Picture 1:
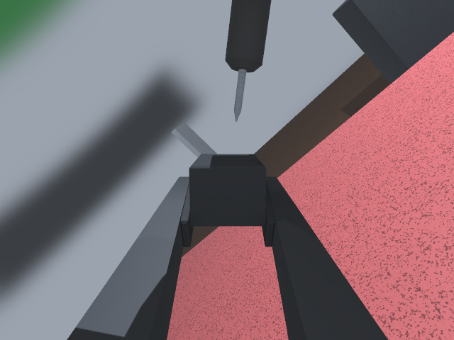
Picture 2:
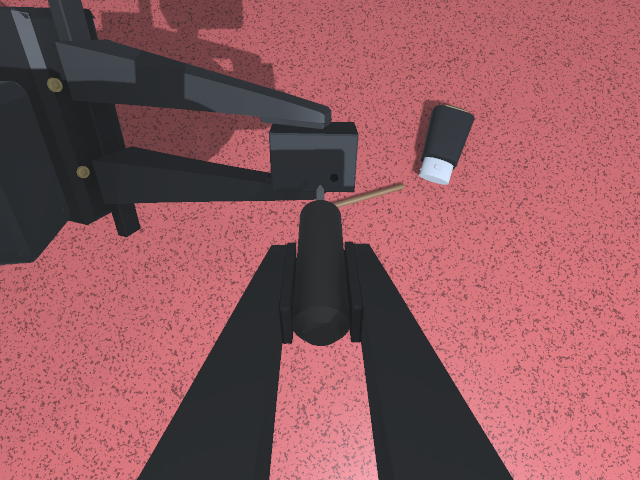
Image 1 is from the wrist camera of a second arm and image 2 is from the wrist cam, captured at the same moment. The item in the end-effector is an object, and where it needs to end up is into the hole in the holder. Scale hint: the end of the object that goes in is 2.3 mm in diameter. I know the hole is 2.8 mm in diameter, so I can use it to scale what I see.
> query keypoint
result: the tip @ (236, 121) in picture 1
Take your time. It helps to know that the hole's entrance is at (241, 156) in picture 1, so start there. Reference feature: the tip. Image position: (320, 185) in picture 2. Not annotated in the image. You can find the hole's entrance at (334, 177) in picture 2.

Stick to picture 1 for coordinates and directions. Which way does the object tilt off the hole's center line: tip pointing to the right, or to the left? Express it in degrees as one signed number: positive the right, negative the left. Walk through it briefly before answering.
Tip at (236, 121)
30 mm back along its center line: (249, 15)
If it were straight, that would be at (236, 14)
The difference has a component of 13.0 px to the right
At about 3.51 px/mm, that's 13.0 / 3.51 = 3.7 mm
Its rear end leans asin(3.7 / 30) = 7° that way, so its tip points to the left
=> -7

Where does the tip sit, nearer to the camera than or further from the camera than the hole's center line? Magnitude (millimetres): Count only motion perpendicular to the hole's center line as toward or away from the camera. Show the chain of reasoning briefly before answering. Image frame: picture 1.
Picture 1: tip at (236, 121), hole at (241, 156)
Picture 2: tip at (320, 185), hole at (334, 177)
Let g be the gap along the axis, d the offset away from picture 1's camera, and s the offset to the right in picture 1
s ≈ -1.8 mm
In picture 1 it looks 10.5 mm out along the axis: 0.99 g + 0.12 d = 10.5
In picture 2 it looks -4.4 mm across the axis (right is positive): 0.98 d - 0.18 s = -4.4
Solving: g = 11.2 mm, d = -4.8 mm
=> nearer, 4.8 mm
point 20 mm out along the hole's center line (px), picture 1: (242, 93)
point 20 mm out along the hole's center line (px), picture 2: (336, 203)
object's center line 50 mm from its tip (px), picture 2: (321, 312)
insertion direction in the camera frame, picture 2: [-0.01, -0.52, 0.86]
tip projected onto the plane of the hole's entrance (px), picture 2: (320, 171)
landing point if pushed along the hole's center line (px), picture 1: (235, 158)

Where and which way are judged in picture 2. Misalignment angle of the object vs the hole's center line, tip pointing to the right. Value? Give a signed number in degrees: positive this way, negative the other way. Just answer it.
1
